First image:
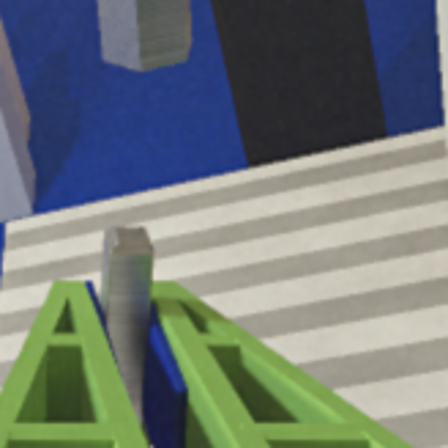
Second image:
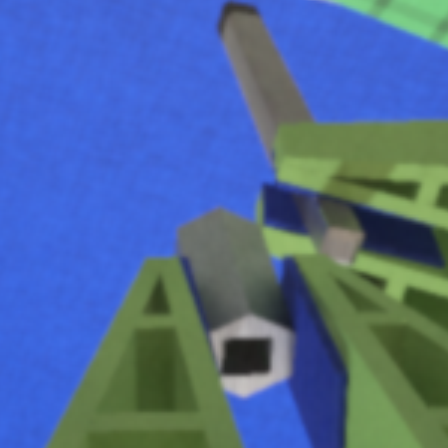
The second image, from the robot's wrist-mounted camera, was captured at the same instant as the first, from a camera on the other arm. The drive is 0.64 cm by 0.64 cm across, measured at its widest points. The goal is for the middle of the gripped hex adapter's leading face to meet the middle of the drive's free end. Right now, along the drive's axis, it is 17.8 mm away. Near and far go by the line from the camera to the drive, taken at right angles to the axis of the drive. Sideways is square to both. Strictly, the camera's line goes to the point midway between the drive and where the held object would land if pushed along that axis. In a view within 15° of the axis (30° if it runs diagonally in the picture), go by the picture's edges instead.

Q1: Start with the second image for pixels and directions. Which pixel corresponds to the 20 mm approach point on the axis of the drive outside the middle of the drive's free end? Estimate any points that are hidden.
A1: [372, 314]

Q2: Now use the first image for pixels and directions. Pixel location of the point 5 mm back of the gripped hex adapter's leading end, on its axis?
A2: [145, 21]

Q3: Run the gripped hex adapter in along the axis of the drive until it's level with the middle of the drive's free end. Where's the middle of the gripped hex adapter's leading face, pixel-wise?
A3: [140, 156]

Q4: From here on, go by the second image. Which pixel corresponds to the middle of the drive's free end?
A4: [342, 250]

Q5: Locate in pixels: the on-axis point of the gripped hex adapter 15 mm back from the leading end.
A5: [234, 311]

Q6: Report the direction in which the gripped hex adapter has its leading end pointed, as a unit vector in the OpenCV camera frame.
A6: [-0.03, -0.48, 0.88]

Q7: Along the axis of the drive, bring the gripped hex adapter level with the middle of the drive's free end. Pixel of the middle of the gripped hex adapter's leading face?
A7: [203, 192]

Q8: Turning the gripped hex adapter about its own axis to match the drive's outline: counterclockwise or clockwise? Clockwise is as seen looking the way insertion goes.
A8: Clockwise

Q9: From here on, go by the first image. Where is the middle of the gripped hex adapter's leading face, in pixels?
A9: [147, 51]

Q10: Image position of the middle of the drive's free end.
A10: [129, 233]

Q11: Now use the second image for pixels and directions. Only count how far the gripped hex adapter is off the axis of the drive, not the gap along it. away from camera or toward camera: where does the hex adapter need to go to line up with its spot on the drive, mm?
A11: away from camera, 18 mm

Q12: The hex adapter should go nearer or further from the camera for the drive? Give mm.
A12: Further, 18 mm.

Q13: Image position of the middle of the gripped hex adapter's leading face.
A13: [216, 244]

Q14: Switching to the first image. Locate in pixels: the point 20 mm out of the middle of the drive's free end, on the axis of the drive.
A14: [138, 99]

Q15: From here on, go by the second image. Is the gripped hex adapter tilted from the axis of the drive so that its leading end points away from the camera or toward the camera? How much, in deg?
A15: Toward, 10°
